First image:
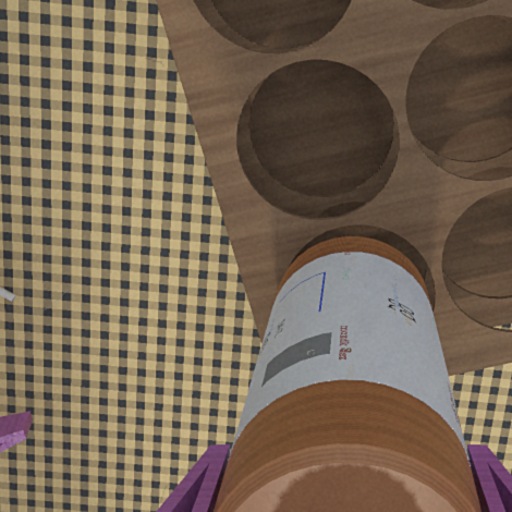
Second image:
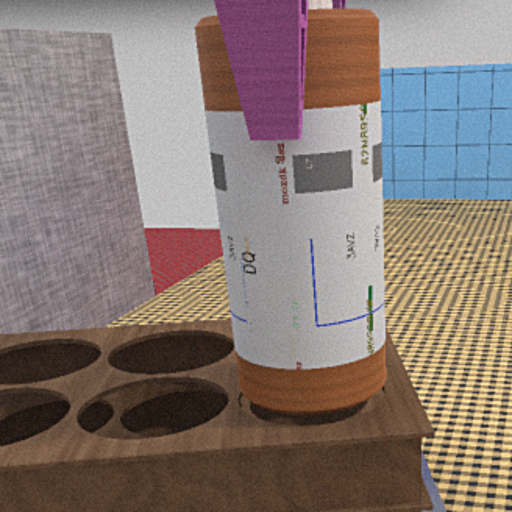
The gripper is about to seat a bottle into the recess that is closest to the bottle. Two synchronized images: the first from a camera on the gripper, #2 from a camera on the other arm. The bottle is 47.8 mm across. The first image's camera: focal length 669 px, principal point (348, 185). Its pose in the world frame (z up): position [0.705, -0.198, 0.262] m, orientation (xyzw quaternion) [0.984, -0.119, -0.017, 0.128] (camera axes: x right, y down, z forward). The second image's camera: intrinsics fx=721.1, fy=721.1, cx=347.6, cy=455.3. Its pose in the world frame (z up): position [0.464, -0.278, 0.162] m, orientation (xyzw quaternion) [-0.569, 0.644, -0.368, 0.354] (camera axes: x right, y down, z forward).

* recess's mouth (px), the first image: (358, 297)
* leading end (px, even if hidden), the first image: (352, 306)
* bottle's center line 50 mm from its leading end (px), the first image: (350, 394)
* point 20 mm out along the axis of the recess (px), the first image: (359, 326)
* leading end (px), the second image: (313, 385)
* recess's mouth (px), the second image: (311, 393)
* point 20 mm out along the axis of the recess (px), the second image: (307, 336)
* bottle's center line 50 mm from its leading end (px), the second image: (302, 229)
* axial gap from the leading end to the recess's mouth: 3.7 mm
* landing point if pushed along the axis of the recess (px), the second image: (314, 395)
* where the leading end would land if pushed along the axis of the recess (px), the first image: (352, 301)
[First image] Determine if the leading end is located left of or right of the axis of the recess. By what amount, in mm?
left, 2.0 mm
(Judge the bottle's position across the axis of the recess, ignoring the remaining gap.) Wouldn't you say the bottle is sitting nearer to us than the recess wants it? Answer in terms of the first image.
No
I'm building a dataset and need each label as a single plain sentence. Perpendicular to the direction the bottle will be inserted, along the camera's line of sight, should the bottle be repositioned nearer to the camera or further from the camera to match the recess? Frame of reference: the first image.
It should be repositioned nearer to the camera.
